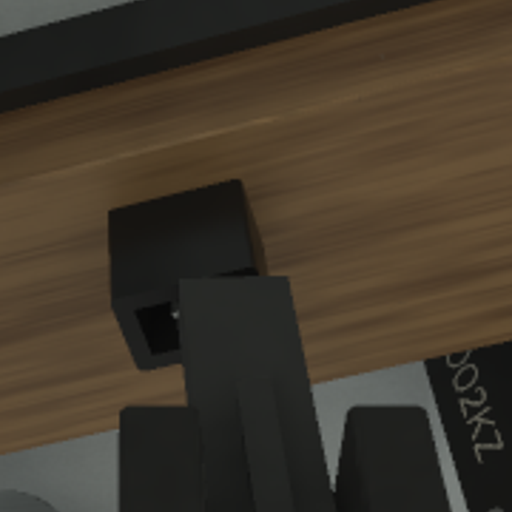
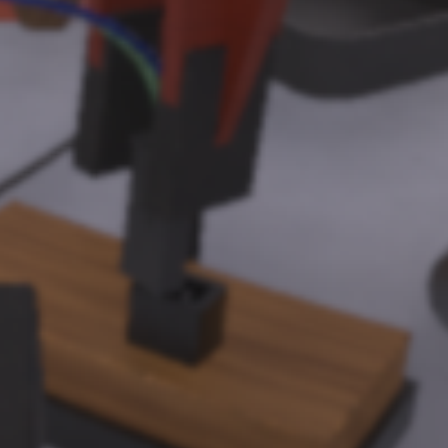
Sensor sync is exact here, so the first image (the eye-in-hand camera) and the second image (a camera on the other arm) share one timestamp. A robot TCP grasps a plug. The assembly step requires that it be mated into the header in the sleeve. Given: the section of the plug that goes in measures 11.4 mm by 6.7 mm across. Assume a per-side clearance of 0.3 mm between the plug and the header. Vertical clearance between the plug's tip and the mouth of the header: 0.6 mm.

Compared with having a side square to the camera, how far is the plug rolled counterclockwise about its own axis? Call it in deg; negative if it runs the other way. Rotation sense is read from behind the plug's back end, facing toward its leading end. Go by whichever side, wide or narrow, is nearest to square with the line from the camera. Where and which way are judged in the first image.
-9

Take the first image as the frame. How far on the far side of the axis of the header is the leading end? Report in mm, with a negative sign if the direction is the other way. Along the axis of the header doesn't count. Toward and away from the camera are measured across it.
-4

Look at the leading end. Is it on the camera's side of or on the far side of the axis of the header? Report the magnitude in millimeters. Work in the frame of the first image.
4 mm to the camera's side

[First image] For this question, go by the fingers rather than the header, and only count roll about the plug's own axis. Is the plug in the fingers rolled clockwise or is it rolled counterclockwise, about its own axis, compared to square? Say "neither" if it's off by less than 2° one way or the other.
neither

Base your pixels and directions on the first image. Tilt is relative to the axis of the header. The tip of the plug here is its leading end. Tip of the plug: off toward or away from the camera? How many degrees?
Toward, 6°

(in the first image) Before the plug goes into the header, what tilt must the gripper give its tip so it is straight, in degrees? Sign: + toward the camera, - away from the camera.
-6°

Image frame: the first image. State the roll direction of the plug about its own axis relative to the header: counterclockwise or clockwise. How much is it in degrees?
17° clockwise

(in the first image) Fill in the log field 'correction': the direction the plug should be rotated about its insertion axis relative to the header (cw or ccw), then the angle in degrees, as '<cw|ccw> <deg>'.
ccw 17

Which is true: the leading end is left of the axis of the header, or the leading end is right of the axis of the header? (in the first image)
right

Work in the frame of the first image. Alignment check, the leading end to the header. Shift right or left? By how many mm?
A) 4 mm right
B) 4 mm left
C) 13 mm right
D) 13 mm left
B
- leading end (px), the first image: x=231, y=295
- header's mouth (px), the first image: x=195, y=320
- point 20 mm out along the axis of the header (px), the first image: x=213, y=483
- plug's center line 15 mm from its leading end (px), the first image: x=252, y=423
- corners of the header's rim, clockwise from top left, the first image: x=133, y=310, x=241, y=284, x=257, y=331, x=152, y=355
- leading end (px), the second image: x=150, y=281
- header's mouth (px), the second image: x=179, y=285
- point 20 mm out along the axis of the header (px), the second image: x=186, y=194
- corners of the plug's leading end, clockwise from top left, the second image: x=117, y=273, x=143, y=266, x=183, y=289, x=157, y=297
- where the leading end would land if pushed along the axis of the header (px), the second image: x=150, y=284
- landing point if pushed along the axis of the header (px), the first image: x=231, y=291
